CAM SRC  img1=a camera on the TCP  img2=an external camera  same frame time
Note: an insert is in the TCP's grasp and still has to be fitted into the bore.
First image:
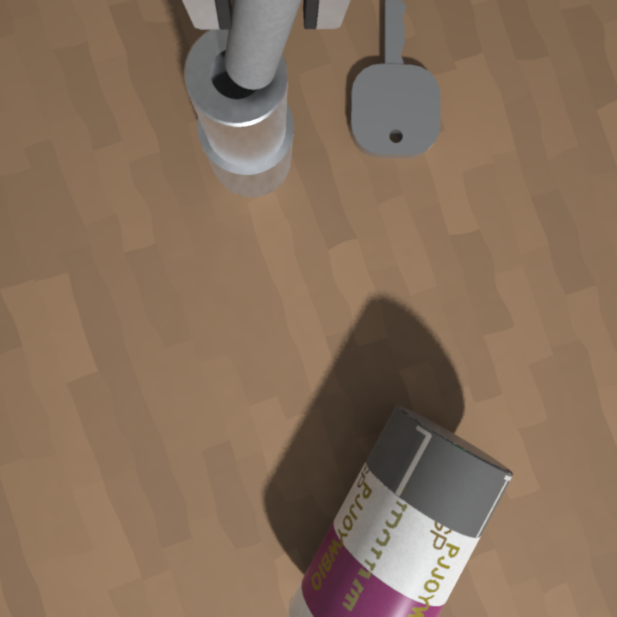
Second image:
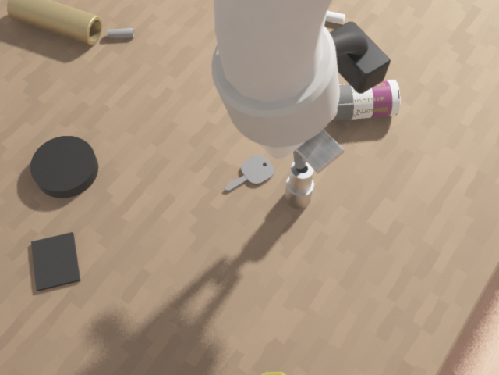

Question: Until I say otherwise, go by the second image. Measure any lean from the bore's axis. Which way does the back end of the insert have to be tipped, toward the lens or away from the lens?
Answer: Toward the lens
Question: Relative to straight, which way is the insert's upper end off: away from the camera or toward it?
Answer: Its upper end is off away from the camera.
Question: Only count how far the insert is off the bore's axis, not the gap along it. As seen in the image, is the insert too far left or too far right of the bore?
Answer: Too far left
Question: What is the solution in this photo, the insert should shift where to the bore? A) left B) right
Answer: B
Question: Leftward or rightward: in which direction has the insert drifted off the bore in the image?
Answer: Leftward
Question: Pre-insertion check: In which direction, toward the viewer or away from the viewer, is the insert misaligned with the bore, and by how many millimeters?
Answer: Away from the viewer, 1.8 mm
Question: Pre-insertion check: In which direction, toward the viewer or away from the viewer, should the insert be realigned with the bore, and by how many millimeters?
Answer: Toward the viewer, 1.8 mm
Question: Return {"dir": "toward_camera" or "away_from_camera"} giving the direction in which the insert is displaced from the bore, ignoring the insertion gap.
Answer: {"dir": "away_from_camera"}
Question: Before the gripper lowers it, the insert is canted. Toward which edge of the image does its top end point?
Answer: Left
